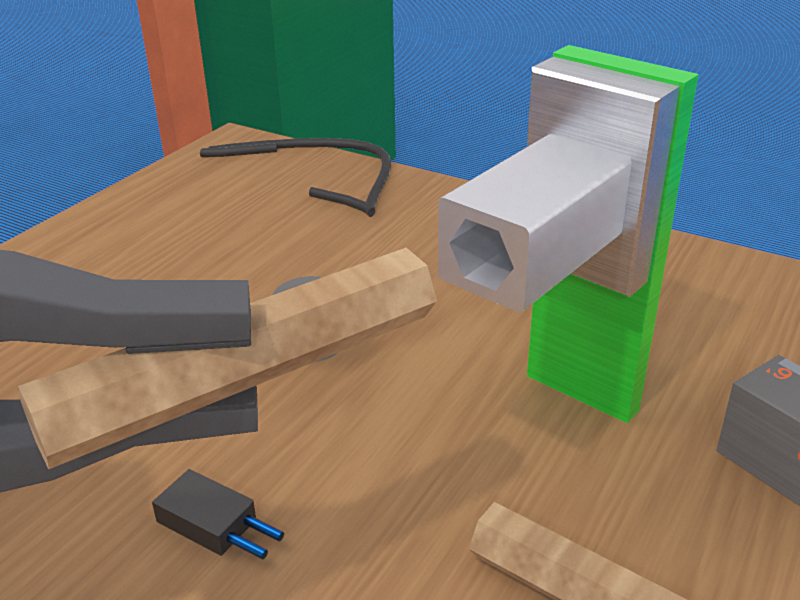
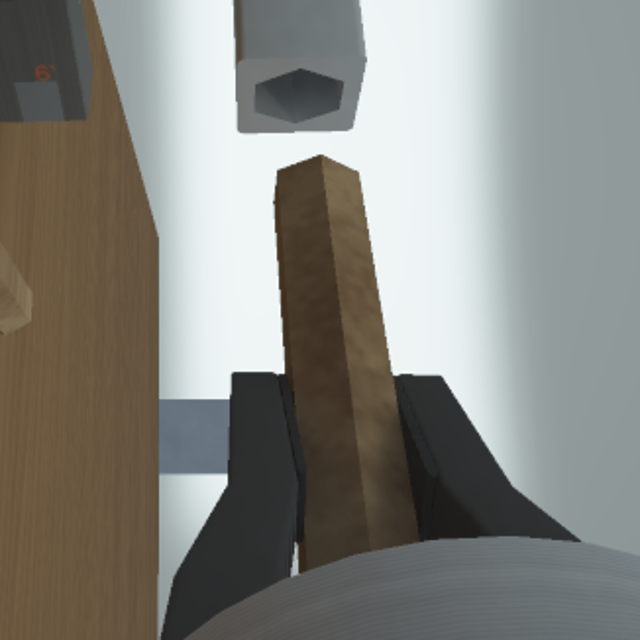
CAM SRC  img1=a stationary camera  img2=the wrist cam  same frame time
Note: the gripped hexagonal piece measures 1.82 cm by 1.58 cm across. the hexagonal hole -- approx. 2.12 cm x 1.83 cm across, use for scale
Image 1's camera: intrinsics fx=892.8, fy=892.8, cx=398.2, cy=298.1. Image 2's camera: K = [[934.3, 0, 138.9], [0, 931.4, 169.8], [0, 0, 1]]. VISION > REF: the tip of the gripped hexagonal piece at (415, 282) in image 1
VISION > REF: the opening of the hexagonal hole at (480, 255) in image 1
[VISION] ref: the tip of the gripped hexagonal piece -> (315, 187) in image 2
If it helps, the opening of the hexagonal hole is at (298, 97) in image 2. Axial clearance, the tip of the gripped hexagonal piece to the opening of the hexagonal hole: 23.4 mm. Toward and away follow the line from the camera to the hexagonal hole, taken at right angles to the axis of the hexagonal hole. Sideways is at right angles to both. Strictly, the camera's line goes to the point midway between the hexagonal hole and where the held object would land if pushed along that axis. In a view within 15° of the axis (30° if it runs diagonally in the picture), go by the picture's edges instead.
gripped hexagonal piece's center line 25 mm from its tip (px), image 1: (328, 315)
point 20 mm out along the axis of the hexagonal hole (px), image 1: (433, 287)
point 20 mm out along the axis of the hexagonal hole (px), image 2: (303, 179)
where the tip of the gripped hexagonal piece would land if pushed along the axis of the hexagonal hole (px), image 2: (307, 88)
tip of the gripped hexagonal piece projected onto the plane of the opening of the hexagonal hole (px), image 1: (471, 245)

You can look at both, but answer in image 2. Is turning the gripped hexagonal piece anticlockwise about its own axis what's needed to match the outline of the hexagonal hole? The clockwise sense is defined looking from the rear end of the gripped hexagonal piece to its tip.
yes

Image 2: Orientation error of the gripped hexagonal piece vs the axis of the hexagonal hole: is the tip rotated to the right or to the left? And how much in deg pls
1° left

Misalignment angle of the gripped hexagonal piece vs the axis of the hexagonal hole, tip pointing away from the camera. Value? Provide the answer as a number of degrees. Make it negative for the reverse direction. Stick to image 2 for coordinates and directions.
16

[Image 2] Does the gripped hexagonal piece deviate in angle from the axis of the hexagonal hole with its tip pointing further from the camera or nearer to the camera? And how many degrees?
16° further

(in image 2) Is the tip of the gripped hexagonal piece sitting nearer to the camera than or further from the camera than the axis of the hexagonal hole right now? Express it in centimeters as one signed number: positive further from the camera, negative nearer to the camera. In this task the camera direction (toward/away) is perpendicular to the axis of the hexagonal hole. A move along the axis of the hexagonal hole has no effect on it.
-0.28

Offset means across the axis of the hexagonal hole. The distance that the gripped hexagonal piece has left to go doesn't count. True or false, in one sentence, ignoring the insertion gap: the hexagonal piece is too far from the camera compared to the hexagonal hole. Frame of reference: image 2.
False, it is not too far from the camera.

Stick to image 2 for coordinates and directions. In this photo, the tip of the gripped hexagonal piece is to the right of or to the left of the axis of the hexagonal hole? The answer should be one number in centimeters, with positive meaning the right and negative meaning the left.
0.21

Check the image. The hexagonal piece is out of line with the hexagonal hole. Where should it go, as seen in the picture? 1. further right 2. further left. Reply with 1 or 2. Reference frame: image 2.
2

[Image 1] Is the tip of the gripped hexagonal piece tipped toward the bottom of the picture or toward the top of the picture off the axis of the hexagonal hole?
down

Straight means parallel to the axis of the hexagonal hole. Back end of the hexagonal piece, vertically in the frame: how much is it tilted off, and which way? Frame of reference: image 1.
11°, up
